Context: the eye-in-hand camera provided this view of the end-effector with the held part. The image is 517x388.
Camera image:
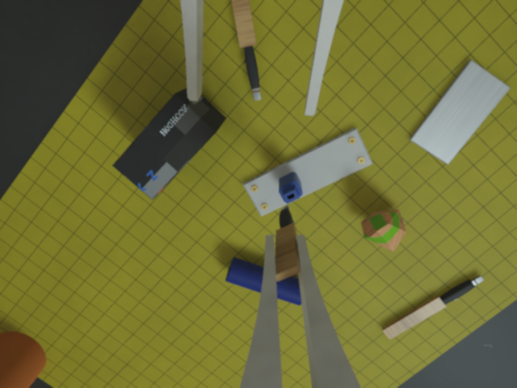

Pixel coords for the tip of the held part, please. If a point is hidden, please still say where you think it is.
(285, 208)
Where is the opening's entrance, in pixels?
(290, 196)
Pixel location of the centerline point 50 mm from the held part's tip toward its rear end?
(286, 248)
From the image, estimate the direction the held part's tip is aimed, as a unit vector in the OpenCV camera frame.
[0.06, -0.30, 0.95]
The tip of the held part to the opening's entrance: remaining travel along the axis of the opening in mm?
7.1 mm
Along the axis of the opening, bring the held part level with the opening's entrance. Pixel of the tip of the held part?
(285, 203)
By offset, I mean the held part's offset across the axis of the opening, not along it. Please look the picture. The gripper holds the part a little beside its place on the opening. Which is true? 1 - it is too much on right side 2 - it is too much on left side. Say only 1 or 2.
2
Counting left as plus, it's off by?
3.2 mm
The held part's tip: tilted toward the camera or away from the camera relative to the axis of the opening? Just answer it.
away
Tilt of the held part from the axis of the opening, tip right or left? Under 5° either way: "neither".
neither
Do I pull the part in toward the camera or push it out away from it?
Pull it in toward the camera, 4.0 mm.
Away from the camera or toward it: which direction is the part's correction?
Toward the camera.
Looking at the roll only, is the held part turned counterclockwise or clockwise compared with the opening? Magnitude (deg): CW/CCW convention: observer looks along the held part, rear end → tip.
Can't tell exactly from this view: probably between 11° clockwise and 23° counterclockwise. I'd look again from closer, or from another side.
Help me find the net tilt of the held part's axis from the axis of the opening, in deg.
3°
